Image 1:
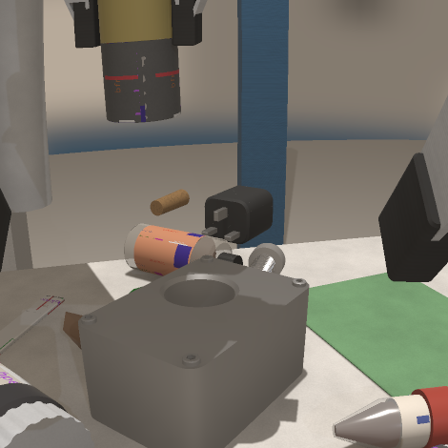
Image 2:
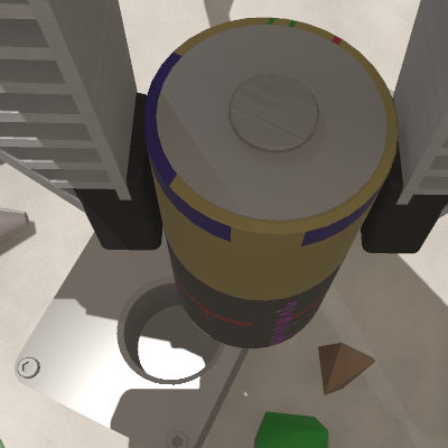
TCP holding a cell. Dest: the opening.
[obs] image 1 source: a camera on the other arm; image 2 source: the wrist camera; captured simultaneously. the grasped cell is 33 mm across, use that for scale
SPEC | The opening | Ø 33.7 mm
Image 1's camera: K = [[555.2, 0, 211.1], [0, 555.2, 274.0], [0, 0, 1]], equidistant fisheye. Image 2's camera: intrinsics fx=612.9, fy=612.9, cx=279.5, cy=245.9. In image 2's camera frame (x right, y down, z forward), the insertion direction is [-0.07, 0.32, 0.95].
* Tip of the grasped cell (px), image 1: (143, 116)
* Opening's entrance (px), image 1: (199, 289)
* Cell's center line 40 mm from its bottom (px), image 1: (138, 26)
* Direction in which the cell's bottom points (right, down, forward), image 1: [0.04, 0.89, 0.45]
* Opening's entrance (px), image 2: (172, 329)
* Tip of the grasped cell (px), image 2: (251, 275)
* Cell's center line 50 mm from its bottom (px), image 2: (267, 159)
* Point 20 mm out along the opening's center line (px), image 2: (166, 316)
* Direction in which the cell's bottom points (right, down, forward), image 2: [-0.09, 0.38, 0.92]
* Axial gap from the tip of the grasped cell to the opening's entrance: 80.4 mm
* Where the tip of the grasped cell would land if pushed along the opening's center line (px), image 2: (244, 339)
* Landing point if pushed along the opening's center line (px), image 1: (151, 283)
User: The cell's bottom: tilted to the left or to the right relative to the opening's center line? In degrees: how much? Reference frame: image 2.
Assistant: Left, 1°
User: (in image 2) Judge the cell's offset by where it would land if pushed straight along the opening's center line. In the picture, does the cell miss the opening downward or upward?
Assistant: It misses downward in the picture.
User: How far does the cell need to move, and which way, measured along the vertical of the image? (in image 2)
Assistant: 3.1 mm toward the top
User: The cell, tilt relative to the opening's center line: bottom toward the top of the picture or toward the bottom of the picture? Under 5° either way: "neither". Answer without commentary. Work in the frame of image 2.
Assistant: neither
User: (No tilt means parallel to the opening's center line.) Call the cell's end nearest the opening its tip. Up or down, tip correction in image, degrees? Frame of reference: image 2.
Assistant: Up 4°
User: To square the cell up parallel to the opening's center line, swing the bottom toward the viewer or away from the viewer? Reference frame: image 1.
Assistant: Toward
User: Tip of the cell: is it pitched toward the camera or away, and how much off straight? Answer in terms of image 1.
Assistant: Away, 3°
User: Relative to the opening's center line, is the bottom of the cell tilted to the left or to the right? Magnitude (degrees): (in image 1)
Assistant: Right, 2°
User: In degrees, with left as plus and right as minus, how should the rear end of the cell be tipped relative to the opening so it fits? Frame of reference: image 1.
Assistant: -2°
